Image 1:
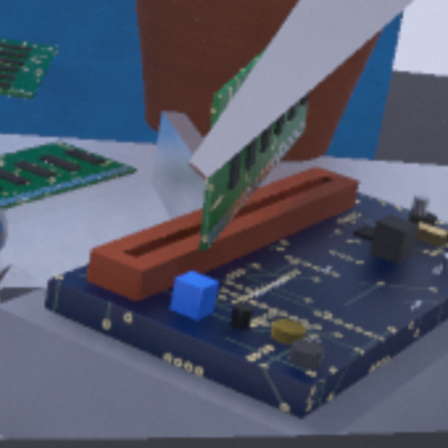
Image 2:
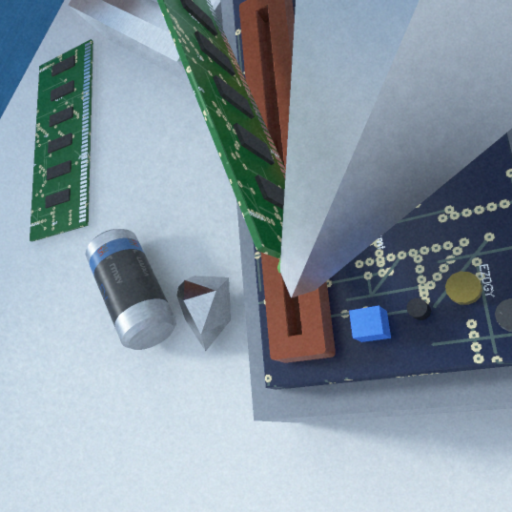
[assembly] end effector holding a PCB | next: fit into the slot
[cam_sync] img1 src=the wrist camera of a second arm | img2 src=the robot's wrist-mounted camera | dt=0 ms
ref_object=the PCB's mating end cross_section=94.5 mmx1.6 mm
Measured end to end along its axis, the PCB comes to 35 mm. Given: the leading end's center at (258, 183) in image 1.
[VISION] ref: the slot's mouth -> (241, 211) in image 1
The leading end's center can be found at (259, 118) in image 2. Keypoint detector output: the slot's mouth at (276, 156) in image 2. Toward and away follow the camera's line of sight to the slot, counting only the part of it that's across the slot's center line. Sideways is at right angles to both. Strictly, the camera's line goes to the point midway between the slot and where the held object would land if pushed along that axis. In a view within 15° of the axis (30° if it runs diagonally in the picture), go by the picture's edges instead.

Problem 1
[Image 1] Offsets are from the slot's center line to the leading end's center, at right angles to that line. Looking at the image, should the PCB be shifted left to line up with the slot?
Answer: Yes
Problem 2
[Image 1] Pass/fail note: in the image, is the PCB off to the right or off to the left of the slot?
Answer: Off to the right
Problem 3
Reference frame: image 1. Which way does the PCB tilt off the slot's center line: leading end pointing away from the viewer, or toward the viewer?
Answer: away
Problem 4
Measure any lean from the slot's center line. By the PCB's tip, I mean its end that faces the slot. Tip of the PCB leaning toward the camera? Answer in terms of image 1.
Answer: No
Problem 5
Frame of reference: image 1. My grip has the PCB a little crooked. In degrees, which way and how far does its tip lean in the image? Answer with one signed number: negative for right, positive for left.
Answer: -4°
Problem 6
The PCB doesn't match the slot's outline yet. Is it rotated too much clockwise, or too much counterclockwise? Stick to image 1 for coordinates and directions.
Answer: It's rotated too much counterclockwise.
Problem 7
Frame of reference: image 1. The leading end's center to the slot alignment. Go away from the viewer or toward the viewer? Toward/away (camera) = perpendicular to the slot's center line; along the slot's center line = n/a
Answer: toward
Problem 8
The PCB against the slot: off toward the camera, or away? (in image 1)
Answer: away
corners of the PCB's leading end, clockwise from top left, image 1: (297, 132), (302, 133), (209, 248), (202, 246)
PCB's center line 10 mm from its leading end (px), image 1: (262, 145)
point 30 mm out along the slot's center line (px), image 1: (263, 91)
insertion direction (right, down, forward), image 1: [-0.13, 0.93, 0.34]
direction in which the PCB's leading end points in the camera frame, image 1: [-0.04, 0.93, 0.38]
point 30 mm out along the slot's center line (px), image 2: (221, 103)
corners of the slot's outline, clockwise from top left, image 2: (256, 12), (267, 7), (301, 331), (288, 333)
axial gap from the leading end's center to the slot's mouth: 4.7 mm
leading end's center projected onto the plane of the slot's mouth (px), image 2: (266, 125)
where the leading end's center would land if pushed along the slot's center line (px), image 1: (255, 201)
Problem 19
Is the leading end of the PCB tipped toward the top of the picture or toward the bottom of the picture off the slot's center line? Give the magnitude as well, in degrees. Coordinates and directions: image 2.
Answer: up, 5 degrees
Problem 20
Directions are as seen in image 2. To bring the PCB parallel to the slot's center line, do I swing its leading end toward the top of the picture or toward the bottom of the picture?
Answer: down
